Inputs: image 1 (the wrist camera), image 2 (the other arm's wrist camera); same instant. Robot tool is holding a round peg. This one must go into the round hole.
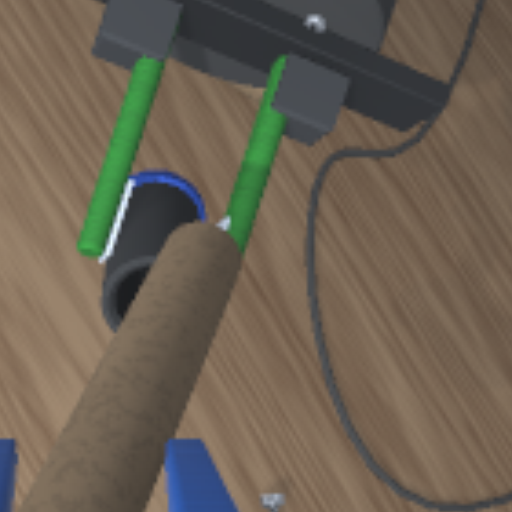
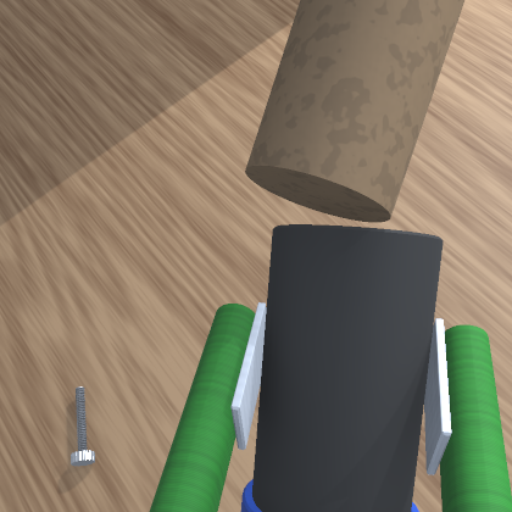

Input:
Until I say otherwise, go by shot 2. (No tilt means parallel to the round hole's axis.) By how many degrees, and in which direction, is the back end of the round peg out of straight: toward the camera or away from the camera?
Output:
5°, away from the camera
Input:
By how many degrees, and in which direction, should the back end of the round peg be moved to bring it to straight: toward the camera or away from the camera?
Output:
5°, toward the camera
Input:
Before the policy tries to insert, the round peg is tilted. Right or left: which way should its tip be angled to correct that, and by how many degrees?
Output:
Right, 13 degrees
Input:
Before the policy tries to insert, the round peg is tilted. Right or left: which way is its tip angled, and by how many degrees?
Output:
Left, 13 degrees
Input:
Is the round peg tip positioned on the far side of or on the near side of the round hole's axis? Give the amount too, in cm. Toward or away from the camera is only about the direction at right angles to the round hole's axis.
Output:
Near side, 1.62 cm
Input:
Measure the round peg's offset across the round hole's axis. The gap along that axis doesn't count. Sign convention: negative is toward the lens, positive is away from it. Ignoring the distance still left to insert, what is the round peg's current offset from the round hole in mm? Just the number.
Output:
-16.2
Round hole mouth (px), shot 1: (152, 304)
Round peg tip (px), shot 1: (202, 259)
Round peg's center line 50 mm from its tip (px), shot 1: (140, 388)
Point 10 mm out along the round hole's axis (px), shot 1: (152, 327)
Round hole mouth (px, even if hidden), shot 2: (356, 233)
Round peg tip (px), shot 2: (317, 196)
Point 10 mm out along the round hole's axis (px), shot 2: (363, 163)
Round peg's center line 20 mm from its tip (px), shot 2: (372, 28)
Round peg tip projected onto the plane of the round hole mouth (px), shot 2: (314, 220)
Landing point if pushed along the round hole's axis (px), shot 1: (201, 253)
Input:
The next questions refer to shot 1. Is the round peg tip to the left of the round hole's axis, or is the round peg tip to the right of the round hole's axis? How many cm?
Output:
Right, 1.13 cm
